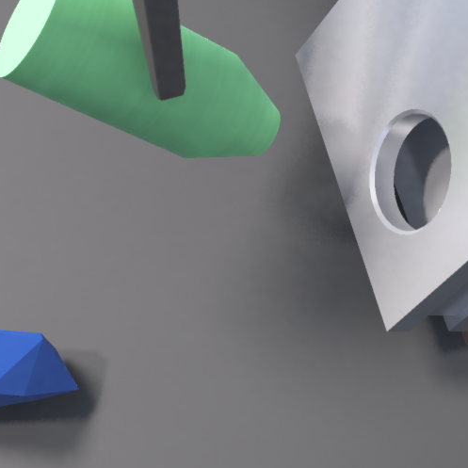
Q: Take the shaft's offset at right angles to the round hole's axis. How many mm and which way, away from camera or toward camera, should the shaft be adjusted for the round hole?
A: 21.8 mm toward the camera.
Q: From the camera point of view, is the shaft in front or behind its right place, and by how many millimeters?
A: Behind, 21.8 mm
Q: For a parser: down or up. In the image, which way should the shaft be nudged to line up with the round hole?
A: down
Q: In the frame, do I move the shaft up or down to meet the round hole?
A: down
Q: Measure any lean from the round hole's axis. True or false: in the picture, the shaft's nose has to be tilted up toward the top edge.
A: True
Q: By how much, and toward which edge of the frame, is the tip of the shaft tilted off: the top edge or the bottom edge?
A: 15.4° toward the bottom edge
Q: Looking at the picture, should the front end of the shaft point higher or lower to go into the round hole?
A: higher
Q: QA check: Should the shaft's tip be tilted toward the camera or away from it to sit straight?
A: The tip should be tilted 2.6° away from the camera.
